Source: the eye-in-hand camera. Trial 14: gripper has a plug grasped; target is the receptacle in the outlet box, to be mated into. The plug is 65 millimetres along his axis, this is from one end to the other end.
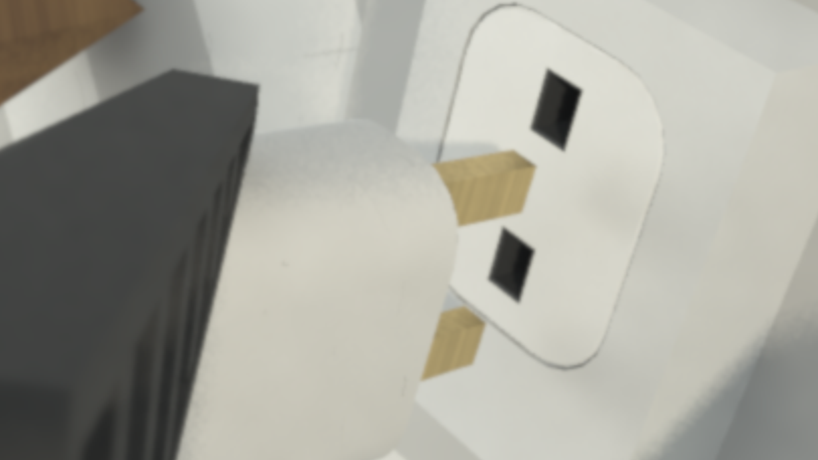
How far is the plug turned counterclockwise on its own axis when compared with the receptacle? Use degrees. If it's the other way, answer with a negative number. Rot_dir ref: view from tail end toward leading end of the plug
0.0

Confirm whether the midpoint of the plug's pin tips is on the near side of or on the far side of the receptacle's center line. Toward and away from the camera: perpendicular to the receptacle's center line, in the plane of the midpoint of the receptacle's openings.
far side

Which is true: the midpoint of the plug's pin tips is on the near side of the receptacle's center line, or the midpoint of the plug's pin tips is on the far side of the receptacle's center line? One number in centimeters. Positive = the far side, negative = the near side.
+0.33

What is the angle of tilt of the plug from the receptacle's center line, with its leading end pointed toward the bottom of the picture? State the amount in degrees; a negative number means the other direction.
+2.0

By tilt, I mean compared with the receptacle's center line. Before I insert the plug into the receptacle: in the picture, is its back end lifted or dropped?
Lifted

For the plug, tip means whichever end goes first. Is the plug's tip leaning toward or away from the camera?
It's leaning away from the camera.

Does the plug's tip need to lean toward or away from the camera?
It needs to lean toward the camera.
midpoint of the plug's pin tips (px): x=495, y=259
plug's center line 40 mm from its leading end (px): x=218, y=330
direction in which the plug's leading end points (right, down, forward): [0.71, -0.17, 0.68]
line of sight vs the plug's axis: 45.6 degrees
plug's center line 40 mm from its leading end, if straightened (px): x=216, y=345
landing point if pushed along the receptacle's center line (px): x=529, y=249
